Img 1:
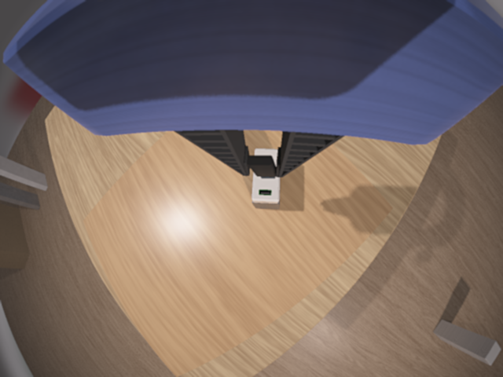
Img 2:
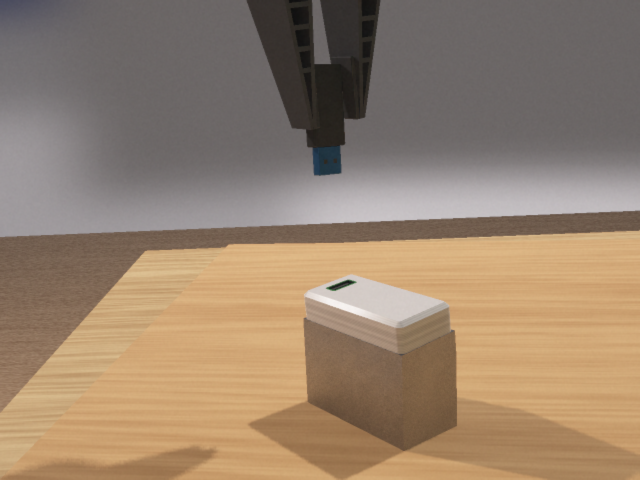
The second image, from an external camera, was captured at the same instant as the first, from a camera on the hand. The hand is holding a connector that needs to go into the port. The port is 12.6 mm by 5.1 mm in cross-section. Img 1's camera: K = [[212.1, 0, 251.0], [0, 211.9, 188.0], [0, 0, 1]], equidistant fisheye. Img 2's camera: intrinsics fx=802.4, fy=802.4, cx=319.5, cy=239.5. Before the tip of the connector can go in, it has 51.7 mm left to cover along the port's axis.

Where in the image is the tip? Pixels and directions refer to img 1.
(268, 176)
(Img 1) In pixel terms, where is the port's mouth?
(265, 192)
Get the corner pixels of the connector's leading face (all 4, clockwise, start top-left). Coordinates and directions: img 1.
(261, 173), (275, 173), (275, 178), (261, 178)
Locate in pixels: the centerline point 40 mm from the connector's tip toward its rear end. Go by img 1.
(261, 162)
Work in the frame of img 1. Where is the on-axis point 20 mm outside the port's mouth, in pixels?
(265, 187)
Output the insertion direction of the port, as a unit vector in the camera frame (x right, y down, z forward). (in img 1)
[0.07, 0.25, 0.97]
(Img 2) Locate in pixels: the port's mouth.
(341, 285)
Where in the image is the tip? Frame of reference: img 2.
(327, 174)
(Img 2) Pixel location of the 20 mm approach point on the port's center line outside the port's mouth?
(336, 242)
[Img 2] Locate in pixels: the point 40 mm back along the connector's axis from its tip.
(322, 79)
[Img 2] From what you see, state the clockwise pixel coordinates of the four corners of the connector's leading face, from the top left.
(313, 175), (335, 173), (342, 173), (320, 175)
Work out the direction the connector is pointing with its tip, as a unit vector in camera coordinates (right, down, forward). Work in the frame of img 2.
[0.05, 0.99, 0.14]
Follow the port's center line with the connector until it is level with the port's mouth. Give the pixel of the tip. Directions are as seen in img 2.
(339, 288)
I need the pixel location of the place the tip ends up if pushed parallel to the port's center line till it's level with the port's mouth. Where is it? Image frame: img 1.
(267, 190)
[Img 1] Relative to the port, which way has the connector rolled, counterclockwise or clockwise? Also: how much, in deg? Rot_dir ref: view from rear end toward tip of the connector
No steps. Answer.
0°
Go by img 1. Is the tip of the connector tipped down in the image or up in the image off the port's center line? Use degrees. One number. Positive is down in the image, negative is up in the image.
-4
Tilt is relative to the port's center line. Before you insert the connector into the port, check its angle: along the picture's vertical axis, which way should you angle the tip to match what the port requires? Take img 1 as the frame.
Down
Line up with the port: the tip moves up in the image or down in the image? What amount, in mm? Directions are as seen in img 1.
Down, 2.2 mm
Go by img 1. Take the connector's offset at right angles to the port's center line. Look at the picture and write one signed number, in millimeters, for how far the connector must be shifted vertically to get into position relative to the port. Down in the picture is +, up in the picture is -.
+2.2 mm
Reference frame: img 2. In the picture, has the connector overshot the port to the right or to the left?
It has overshot to the left.
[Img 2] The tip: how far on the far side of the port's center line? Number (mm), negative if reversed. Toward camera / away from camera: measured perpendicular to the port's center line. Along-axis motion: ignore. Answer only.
-3.6
